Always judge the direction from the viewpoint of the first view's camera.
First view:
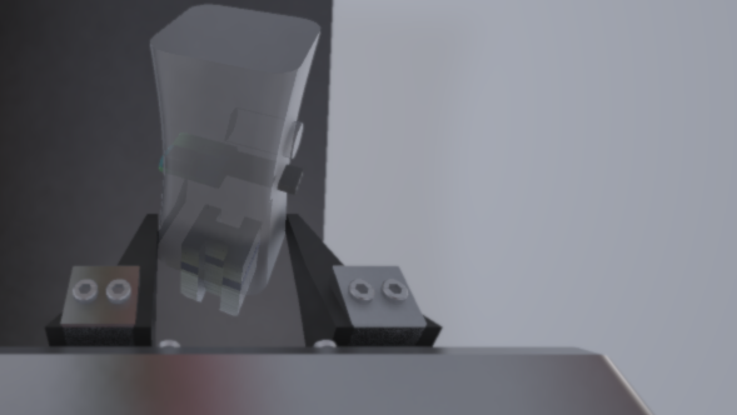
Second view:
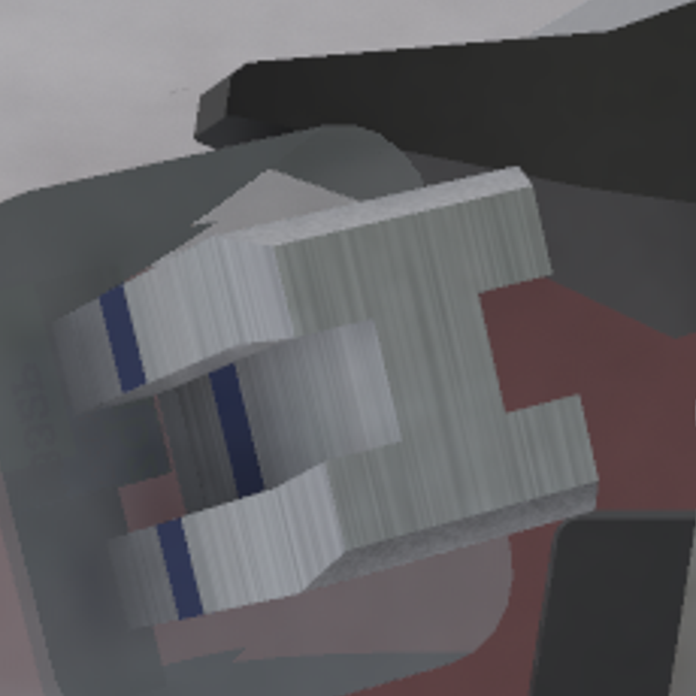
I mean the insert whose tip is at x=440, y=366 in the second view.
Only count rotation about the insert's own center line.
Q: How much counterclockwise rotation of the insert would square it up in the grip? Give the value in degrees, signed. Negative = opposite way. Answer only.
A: 25
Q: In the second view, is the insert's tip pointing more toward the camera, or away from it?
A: Toward
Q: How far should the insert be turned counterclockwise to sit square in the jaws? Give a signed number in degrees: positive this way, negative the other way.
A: 25
